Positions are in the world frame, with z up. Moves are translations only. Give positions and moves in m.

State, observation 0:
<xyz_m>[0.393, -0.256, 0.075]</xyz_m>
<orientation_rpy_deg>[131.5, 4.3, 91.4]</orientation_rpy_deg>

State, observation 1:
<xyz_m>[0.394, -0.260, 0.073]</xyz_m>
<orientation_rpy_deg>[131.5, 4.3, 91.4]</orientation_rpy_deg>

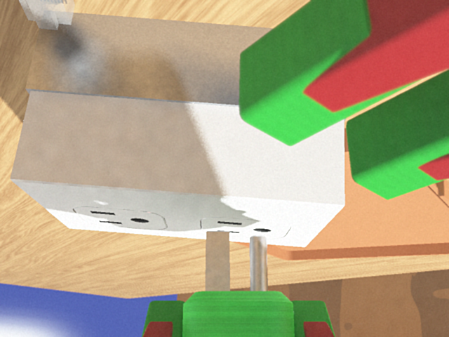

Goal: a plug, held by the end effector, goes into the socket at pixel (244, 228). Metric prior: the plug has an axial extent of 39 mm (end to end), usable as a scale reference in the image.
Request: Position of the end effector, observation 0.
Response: [0.393, -0.256, 0.075]
